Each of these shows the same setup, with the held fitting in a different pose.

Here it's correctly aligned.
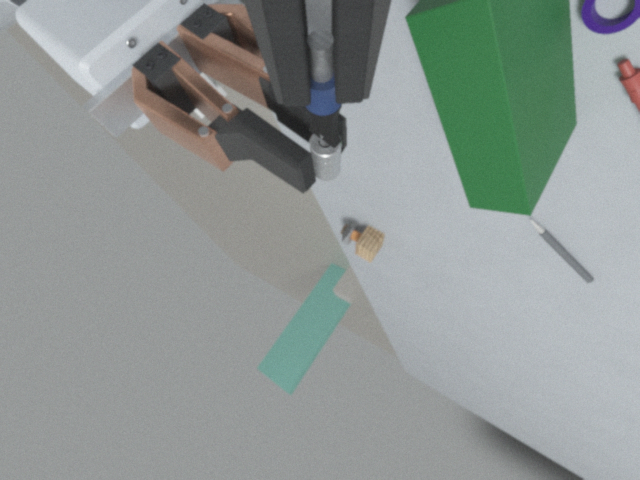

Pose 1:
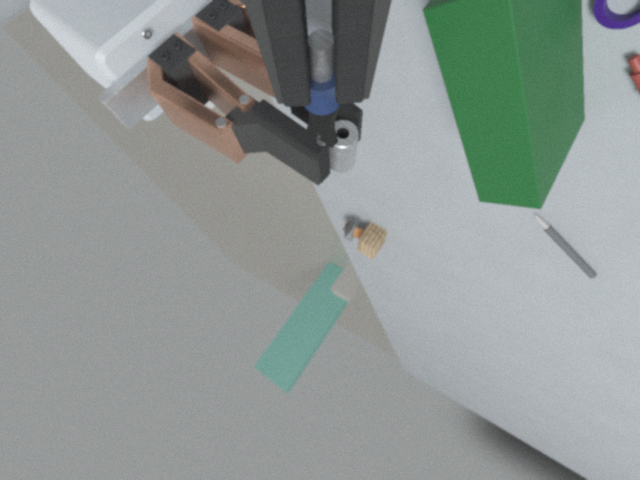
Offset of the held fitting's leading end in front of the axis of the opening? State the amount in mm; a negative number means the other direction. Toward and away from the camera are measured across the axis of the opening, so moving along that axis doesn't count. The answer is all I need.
4
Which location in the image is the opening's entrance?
(342, 133)

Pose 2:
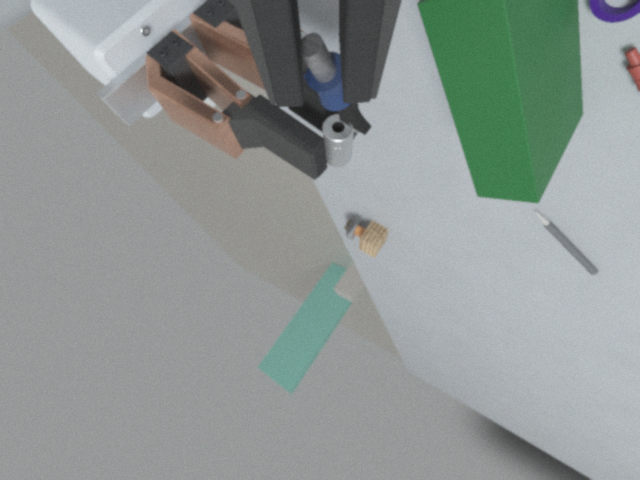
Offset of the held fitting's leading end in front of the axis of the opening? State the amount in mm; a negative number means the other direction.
2
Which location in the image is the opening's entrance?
(338, 127)

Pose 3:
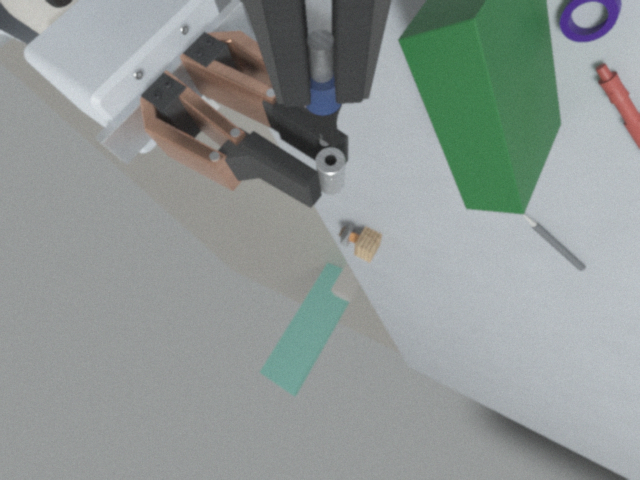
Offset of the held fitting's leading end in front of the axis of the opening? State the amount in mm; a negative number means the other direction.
-3
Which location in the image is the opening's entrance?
(330, 160)

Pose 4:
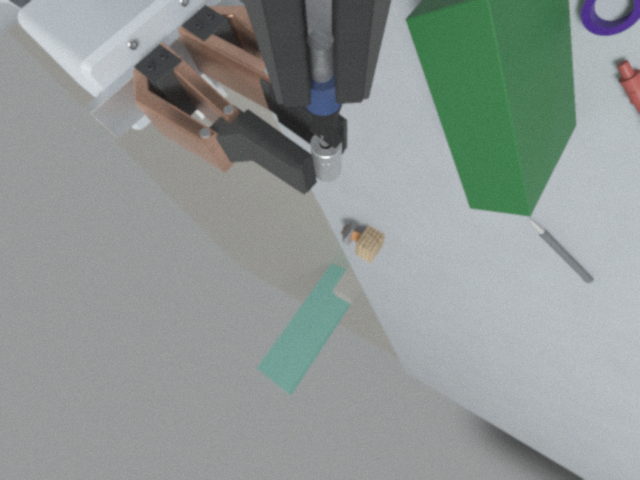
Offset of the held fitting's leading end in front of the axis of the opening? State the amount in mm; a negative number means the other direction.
0
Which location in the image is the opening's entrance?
(326, 143)

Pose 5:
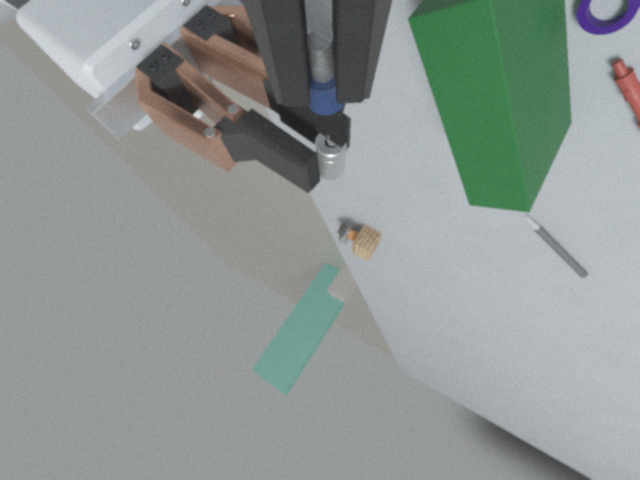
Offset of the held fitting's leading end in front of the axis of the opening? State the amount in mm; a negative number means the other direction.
1
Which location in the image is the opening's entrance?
(331, 141)

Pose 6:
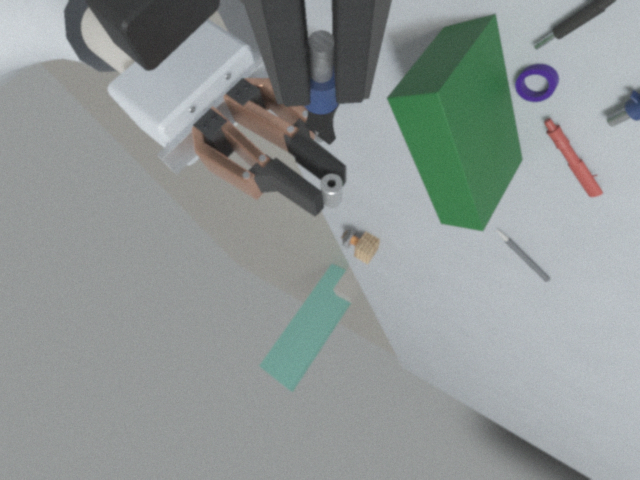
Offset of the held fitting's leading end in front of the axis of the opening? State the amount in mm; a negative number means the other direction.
10
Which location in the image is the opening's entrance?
(331, 183)

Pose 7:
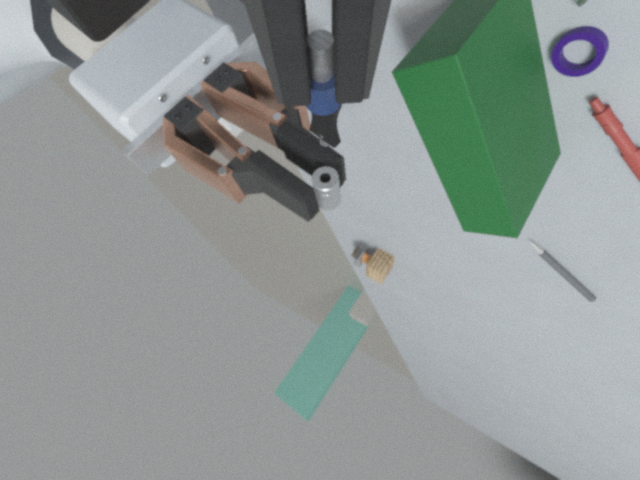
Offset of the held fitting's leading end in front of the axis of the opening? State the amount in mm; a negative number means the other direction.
-2
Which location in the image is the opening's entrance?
(325, 178)
